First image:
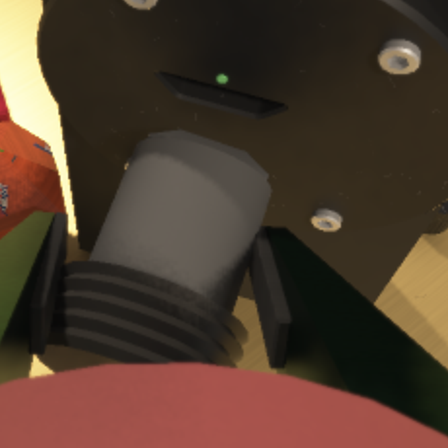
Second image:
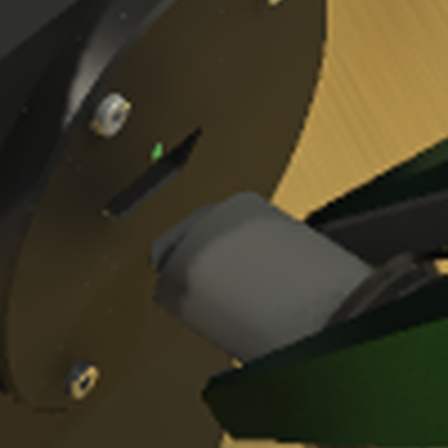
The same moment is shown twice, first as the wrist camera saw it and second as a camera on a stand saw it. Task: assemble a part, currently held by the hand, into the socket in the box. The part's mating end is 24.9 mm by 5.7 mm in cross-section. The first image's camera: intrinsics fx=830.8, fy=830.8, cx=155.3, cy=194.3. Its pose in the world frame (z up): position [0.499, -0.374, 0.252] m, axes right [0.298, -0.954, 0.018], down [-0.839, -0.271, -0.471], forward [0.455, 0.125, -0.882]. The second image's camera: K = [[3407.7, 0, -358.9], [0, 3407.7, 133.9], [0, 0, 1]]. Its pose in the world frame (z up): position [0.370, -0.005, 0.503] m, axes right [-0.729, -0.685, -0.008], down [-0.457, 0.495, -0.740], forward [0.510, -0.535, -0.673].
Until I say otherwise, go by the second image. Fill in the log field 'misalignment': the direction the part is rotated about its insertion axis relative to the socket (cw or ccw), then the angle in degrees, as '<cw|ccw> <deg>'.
cw 4
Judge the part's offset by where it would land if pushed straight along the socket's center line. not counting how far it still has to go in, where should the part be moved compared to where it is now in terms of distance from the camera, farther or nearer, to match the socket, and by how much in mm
nearer, 6.8 mm
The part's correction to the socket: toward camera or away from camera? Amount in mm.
Toward camera, 6.8 mm.
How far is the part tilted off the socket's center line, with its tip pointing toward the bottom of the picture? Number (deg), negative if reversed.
-3
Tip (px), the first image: (212, 144)
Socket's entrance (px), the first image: (219, 98)
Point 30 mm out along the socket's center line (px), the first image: (175, 230)
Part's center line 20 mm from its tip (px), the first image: (181, 230)
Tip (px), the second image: (176, 230)
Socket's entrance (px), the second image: (152, 180)
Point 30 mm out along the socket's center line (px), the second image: (302, 267)
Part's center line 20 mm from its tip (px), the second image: (272, 293)
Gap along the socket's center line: 5.4 mm
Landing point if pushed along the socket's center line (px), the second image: (150, 215)
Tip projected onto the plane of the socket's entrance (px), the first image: (219, 123)
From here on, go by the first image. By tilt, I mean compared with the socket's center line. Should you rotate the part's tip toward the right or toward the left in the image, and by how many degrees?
Toward the left, 2°
